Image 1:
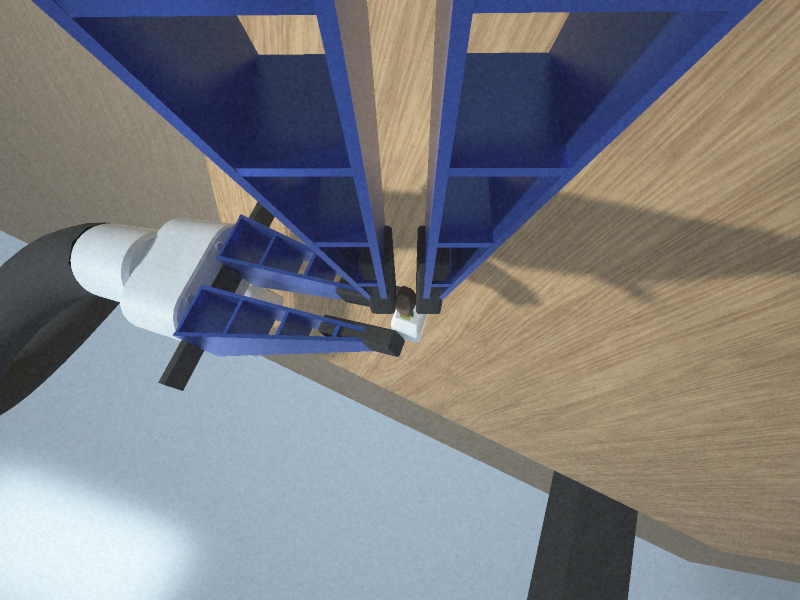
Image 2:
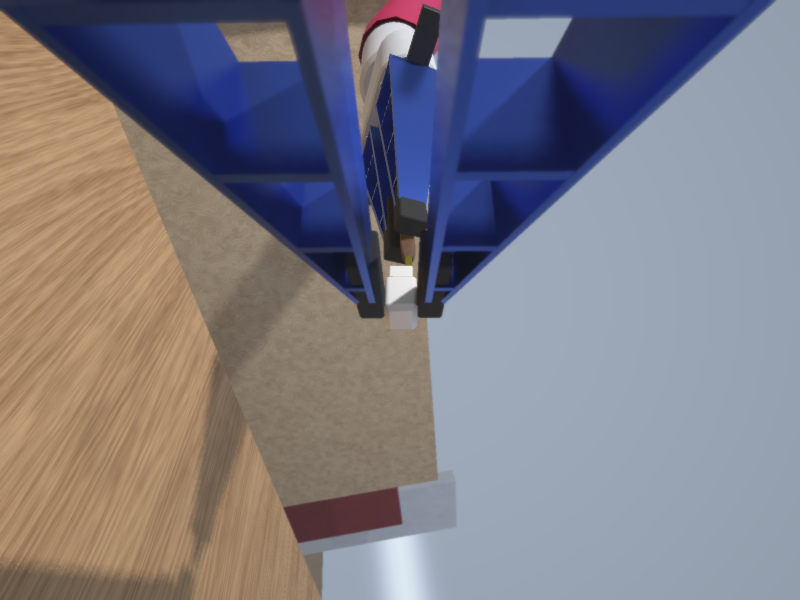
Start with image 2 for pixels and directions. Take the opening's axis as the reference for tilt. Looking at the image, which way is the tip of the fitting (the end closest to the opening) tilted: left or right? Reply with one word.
right
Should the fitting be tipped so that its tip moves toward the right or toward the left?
Its tip should move toward the left.
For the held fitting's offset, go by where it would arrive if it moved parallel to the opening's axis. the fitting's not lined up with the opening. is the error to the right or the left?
to the right
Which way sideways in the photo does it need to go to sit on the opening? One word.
left
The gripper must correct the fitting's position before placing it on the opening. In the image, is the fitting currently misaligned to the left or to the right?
To the right
